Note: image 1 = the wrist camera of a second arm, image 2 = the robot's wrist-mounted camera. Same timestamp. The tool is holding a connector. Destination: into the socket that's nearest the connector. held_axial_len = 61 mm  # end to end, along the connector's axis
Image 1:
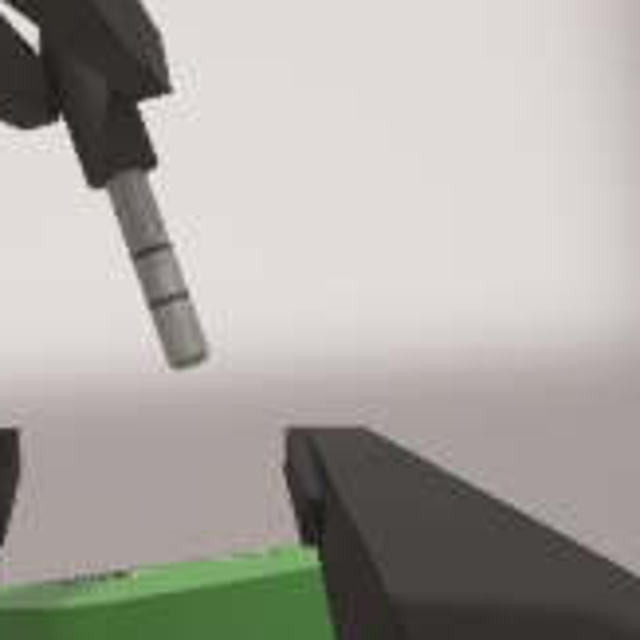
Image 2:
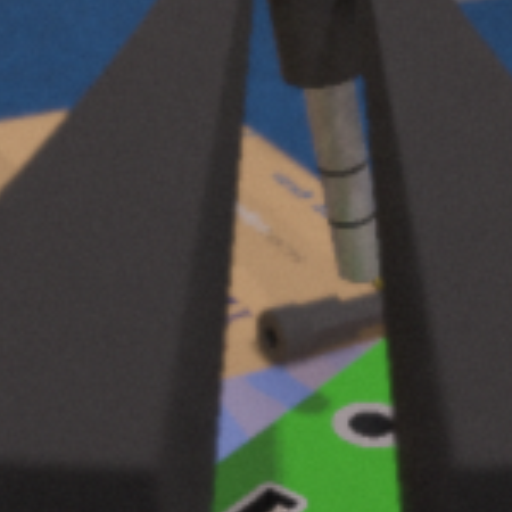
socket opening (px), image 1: (244, 556)
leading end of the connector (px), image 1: (191, 365)
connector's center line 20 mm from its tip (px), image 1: (145, 236)
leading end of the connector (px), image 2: (362, 275)
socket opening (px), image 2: (371, 424)
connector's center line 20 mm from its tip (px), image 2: (338, 141)
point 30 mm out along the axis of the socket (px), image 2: (391, 247)
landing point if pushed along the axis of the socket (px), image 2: (345, 439)
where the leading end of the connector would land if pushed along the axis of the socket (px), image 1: (212, 560)
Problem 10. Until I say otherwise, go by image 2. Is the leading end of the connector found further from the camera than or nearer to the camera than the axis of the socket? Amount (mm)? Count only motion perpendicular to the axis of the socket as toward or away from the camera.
4 mm nearer
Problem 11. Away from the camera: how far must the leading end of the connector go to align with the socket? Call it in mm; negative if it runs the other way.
4
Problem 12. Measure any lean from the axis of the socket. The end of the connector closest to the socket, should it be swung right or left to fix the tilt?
It should be swung left.
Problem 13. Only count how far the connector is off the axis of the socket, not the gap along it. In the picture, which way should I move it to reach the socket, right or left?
right
